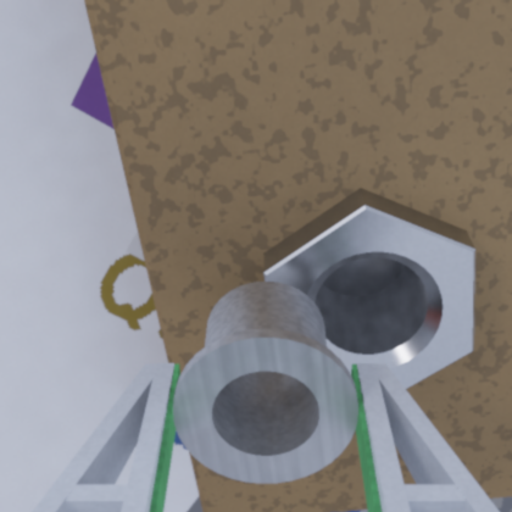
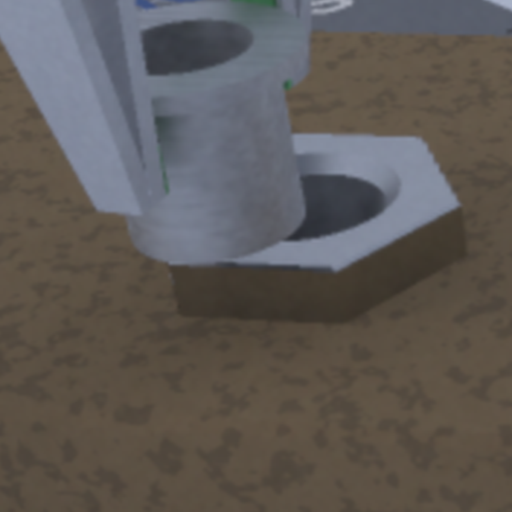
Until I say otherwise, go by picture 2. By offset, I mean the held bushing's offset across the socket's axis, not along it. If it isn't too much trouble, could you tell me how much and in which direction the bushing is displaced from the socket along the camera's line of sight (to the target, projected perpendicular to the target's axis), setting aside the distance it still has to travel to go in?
14.0 mm toward the camera

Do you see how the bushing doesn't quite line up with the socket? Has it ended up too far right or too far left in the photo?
It's ended up too far left.

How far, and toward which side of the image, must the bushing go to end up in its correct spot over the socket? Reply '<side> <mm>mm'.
right 9.3mm
